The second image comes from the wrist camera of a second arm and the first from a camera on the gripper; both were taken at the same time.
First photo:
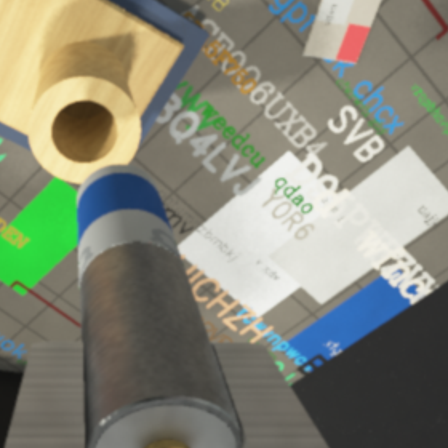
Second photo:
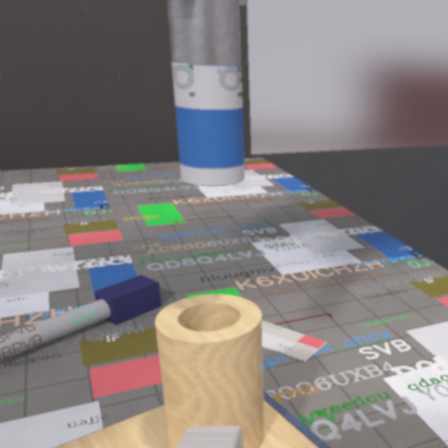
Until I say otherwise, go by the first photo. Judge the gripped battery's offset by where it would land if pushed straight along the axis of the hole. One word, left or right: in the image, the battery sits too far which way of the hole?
right
